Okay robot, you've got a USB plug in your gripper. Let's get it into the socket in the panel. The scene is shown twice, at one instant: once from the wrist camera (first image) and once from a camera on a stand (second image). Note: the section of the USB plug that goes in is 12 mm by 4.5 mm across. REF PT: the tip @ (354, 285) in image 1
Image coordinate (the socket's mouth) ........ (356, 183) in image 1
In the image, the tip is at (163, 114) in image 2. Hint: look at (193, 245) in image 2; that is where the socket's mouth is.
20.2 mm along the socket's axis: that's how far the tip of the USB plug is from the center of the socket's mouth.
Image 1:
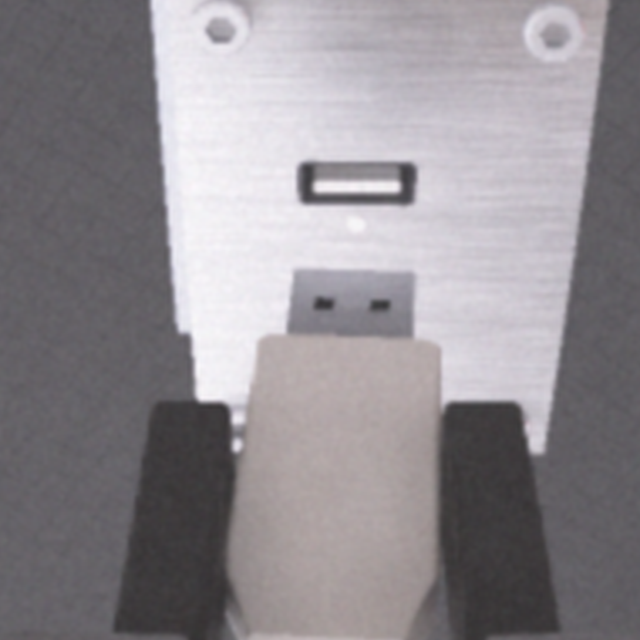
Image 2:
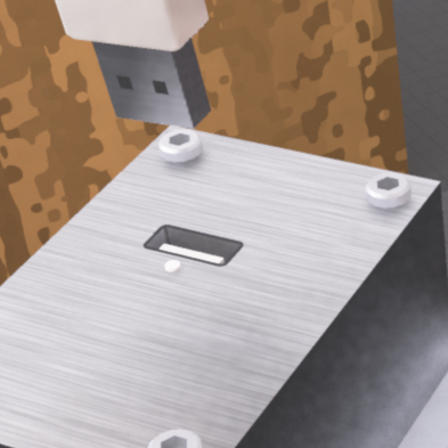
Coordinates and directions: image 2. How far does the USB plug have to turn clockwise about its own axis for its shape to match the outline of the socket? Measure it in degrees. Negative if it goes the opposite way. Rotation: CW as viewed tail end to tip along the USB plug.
0
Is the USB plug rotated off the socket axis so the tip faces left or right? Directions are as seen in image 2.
Right
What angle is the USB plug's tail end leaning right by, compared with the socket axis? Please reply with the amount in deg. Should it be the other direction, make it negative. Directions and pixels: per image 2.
-4
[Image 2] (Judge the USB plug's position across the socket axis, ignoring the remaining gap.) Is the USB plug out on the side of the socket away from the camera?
Yes
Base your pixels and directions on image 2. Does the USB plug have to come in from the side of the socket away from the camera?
Yes
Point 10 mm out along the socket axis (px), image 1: (358, 233)
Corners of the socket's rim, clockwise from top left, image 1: (301, 164), (412, 165), (411, 202), (302, 201)
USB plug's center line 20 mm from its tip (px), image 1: (343, 426)
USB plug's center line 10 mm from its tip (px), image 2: (142, 44)
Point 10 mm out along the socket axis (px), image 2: (179, 184)
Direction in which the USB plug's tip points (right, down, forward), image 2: [0.11, 0.72, 0.68]
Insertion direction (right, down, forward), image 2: [0.05, 0.73, 0.68]
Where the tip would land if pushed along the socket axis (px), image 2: (192, 242)
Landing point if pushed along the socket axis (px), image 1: (352, 179)
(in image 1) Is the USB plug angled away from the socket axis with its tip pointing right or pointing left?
Right
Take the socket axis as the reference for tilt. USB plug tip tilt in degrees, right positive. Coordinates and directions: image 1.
3
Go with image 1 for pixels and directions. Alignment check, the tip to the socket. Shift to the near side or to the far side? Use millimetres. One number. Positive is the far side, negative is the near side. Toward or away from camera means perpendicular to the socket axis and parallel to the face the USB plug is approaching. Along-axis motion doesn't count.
1
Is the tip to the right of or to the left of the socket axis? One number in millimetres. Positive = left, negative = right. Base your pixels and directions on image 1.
0
